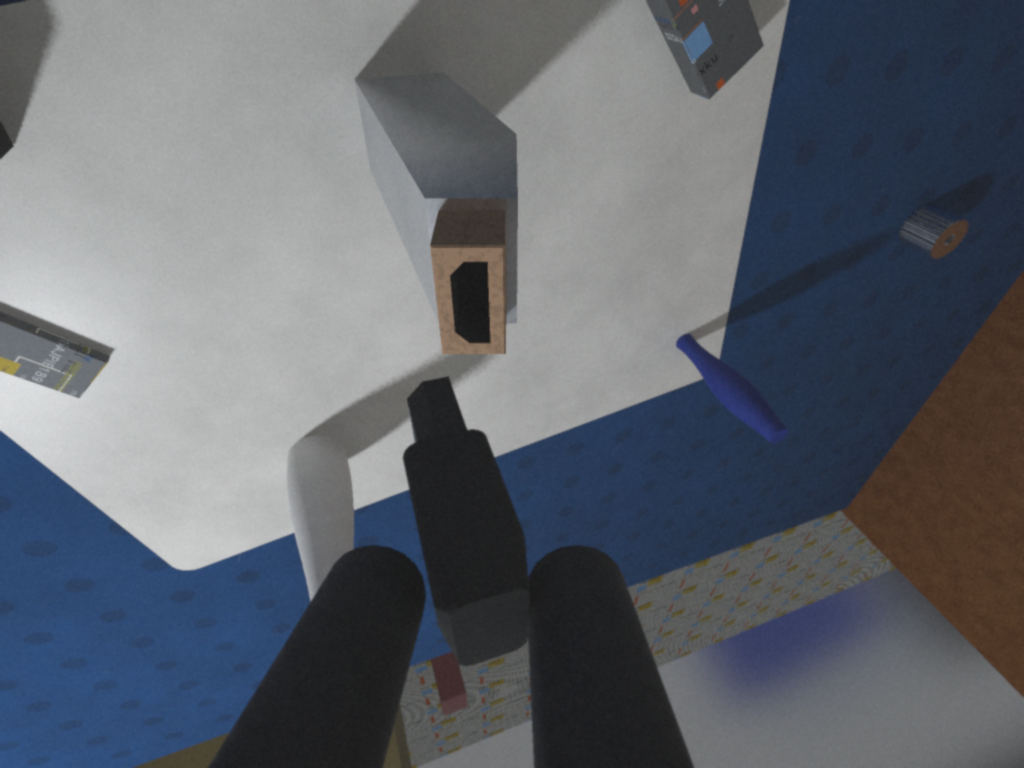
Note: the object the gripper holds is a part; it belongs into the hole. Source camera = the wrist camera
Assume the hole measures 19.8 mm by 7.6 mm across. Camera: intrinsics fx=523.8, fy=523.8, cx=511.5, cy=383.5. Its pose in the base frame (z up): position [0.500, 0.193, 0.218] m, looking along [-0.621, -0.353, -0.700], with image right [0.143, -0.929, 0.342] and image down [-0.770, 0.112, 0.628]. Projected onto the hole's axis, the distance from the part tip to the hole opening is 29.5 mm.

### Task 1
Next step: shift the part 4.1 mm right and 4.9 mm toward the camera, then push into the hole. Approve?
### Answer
No. Swing the part's back end 17.4 deg left and 3.7 deg away from the camera, pivoting on its tip. Then make that move, and guide it straight in.
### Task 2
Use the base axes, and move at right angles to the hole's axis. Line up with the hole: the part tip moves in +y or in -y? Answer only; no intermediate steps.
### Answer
-y
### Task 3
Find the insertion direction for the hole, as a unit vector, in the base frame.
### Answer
[0.05, -0.34, -0.94]
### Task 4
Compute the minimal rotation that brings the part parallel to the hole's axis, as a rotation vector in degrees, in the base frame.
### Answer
[-17, -3, 0]
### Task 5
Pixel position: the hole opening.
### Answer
(470, 305)
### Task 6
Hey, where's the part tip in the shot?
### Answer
(432, 422)
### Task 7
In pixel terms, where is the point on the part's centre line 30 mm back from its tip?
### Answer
(478, 583)
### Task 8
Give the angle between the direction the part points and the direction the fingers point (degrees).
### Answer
34.2 deg
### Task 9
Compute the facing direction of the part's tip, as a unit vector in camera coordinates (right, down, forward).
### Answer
[-0.30, -0.63, 0.71]
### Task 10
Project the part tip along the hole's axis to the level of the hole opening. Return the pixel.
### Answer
(448, 321)
